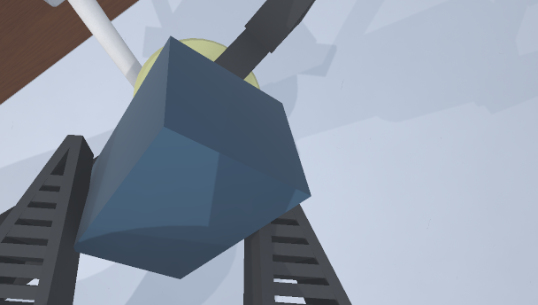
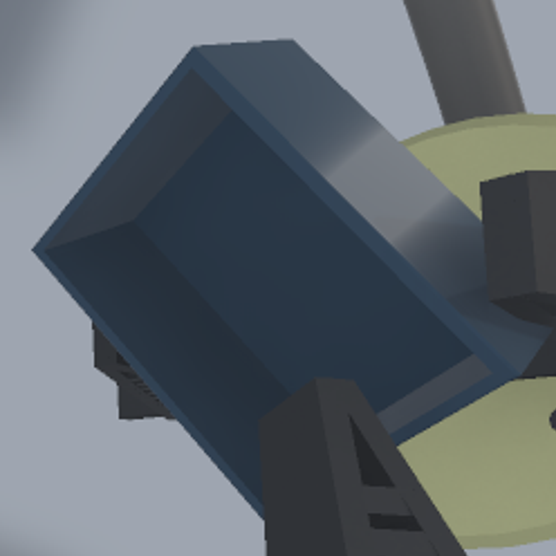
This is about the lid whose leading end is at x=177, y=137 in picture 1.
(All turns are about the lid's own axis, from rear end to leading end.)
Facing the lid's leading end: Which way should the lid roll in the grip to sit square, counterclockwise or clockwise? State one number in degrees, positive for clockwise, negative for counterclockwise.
+29
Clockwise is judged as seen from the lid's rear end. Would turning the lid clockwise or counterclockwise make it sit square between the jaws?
counterclockwise
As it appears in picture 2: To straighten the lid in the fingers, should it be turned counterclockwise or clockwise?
clockwise
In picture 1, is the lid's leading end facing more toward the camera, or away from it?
away
